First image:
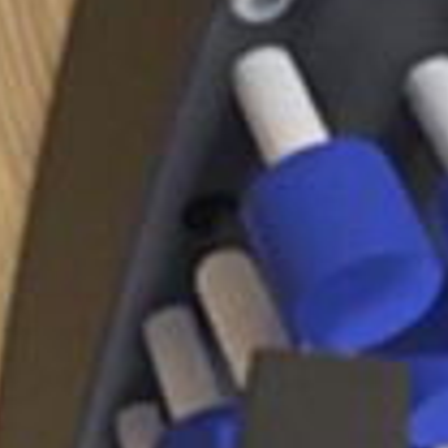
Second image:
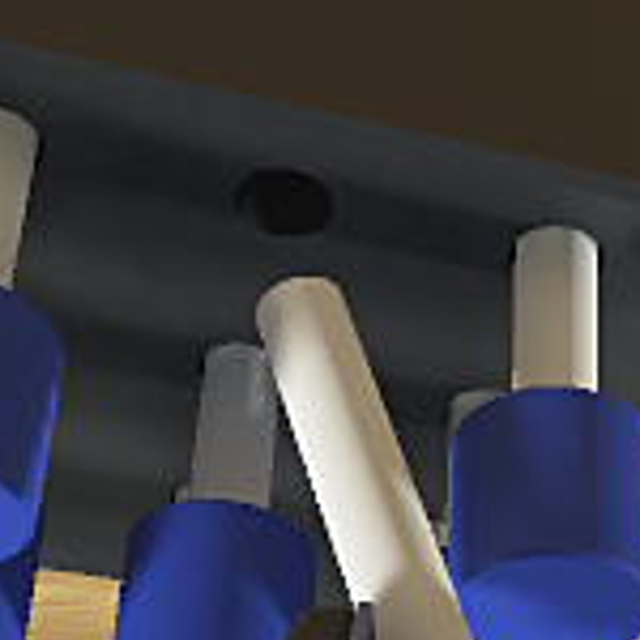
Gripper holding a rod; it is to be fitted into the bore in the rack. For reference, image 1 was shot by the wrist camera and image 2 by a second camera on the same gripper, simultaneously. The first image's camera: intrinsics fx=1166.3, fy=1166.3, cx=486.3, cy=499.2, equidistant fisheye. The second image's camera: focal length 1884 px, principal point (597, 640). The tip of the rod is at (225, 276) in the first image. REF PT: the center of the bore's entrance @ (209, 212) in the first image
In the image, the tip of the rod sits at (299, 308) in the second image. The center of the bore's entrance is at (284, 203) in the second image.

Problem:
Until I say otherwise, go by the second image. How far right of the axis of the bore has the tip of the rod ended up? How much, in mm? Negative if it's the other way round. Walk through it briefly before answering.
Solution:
Tip at (299, 308), bore at (284, 203)
Gap along the axis ≈ 12.9 mm
Pushed straight in, it lands at (310, 190)
Its miss has a component of 24.5 px right
Scale that way ≈ 11.9 px/mm
Offset = 24.5 / 11.9 = 2.1 mm
Final answer: +2.1
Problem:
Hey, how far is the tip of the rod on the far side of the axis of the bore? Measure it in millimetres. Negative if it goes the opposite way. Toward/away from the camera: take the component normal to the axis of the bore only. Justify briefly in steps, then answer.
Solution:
The second image: tip at (299, 308), bore at (284, 203)
The first image: tip at (225, 276), bore at (209, 212)
Let g be the gap along the axis, d the offset away from the second image's camera, and s the offset to the right in the second image
s ≈ 2.1 mm
In the second image it looks 8.2 mm out along the axis: 0.74 g + 0.67 d - 0.01 s = 8.2
In the first image it looks -1.0 mm across the axis (right is positive): 0.92 d + 0.39 s = -1.0
Solving: g = 12.9 mm, d = -2.0 mm
Final answer: -2.0
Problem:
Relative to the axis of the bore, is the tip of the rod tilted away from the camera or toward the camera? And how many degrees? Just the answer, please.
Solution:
Away, 5°
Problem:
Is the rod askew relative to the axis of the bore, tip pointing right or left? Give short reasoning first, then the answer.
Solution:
Tip at (299, 308)
30 mm back along its center line: (405, 600)
If it were straight, that would be at (270, 625)
The difference has a component of 131.4 px right
At about 13.66 px/mm, that's 131.4 / 13.66 = 9.6 mm
Its tail end leans asin(9.6 / 30) = 19° that way, so its tip points left
Final answer: Left
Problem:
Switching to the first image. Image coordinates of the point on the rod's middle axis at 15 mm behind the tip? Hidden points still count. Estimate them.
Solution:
(256, 341)
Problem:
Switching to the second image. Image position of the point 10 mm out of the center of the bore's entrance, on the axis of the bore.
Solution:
(275, 293)
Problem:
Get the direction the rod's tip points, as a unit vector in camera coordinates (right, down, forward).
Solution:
[-0.34, -0.81, 0.49]
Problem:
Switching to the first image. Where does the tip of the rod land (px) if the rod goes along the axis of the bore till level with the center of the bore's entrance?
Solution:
(198, 203)
